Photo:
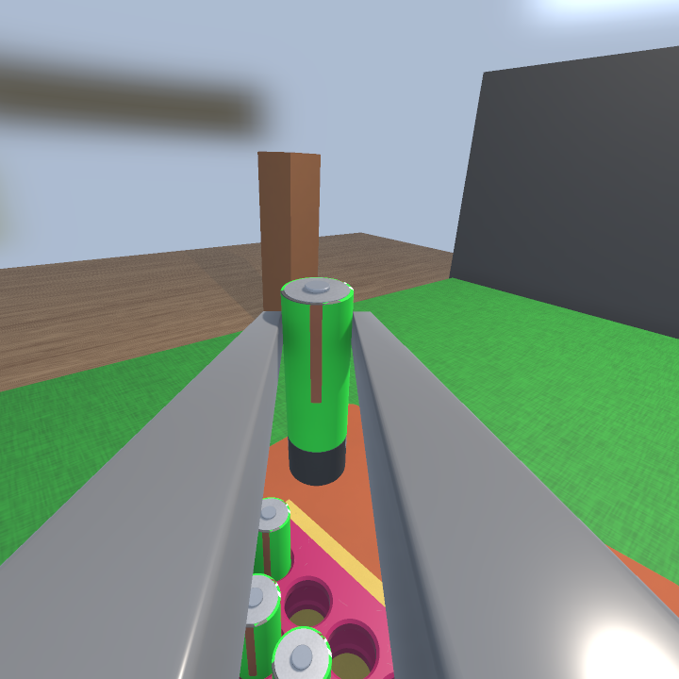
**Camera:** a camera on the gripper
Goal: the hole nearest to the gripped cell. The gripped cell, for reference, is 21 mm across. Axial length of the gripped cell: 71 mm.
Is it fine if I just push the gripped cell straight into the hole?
No. Swing the gripped cell's rear end 4 degrees further from the camera, pivoting on its tip. Move the gripped cell 2.9 mm to the left and 4.8 mm further from the camera. Then push it straight in.
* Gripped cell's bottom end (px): (317, 463)
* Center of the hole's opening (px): (307, 600)
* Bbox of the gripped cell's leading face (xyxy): [289, 443, 345, 486]
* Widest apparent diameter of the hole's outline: 48 px
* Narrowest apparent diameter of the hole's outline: 45 px
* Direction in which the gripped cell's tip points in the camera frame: [-0.03, 0.87, 0.48]
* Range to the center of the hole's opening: 22.6 cm
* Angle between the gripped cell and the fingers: 90 degrees
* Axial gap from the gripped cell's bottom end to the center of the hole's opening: 89.2 mm
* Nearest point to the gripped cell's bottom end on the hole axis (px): (310, 455)
